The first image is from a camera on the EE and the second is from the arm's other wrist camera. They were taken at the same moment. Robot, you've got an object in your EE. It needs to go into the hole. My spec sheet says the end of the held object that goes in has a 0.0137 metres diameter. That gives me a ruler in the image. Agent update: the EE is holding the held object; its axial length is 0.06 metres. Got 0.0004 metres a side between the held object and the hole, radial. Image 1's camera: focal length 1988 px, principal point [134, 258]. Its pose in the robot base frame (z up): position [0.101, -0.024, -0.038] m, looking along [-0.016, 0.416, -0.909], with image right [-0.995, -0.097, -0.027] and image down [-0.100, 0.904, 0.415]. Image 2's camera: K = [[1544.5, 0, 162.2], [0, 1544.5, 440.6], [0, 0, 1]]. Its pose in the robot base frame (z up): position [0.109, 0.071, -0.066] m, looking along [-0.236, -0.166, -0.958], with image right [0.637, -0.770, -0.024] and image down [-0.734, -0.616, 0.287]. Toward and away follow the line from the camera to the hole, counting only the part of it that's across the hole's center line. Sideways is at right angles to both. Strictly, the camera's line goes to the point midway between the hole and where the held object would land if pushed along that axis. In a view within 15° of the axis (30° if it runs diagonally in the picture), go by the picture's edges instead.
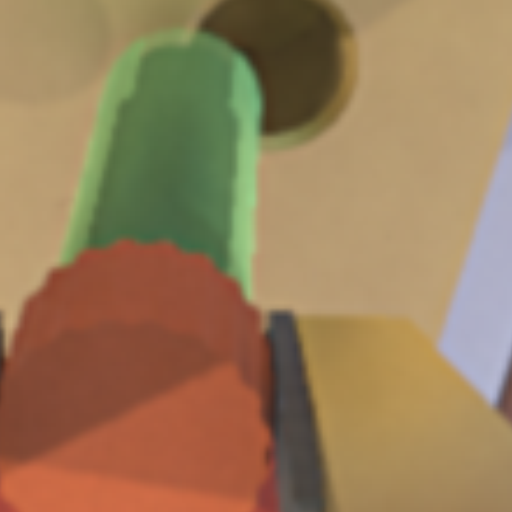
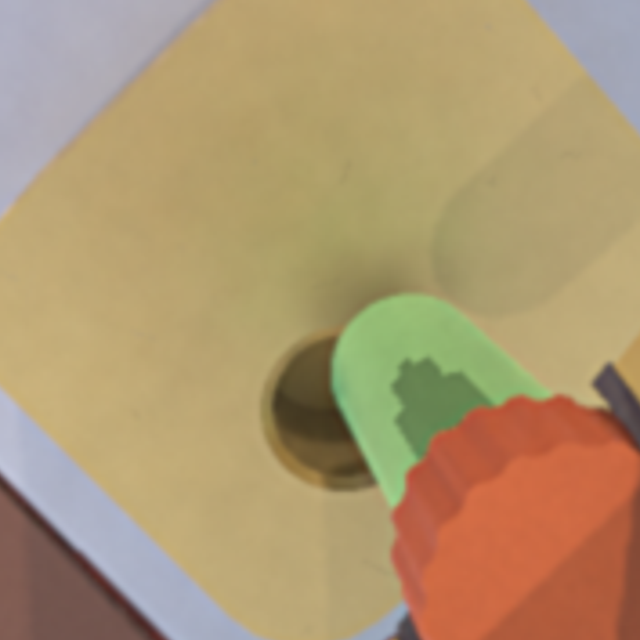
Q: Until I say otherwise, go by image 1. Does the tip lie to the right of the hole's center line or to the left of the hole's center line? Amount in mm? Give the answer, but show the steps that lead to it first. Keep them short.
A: Tip at [181, 101], hole at [267, 65]
Gap along the axis ≈ 9.3 mm
Pushed straight in, it lands at [182, 65]
Its miss has a component of 85.4 px left
Scale that way ≈ 10.96 px/mm
Offset = 85.4 / 10.96 = 7.8 mm
=> 7.8 mm left

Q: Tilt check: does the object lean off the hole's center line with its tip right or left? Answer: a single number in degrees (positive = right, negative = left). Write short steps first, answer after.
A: Tip at [181, 101]
50 mm back along its center line: [139, 371]
If it were straight, that would be at [177, 371]
The difference has a component of 37.1 px left
At about 15.53 px/mm, that's 37.1 / 15.53 = 2.4 mm
Its rear end leans asin(2.4 / 50) = 3° that way, so its tip points right
=> 3

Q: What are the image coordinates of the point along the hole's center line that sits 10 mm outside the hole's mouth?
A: [271, 104]

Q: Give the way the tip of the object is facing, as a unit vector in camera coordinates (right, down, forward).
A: [0.07, -0.42, 0.91]

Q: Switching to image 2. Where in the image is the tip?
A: [406, 368]

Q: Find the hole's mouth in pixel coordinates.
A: [346, 409]

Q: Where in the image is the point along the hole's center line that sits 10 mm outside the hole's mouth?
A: [356, 439]

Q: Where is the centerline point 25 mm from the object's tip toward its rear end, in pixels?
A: [458, 436]

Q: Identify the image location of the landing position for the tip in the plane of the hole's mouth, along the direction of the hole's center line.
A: [394, 344]
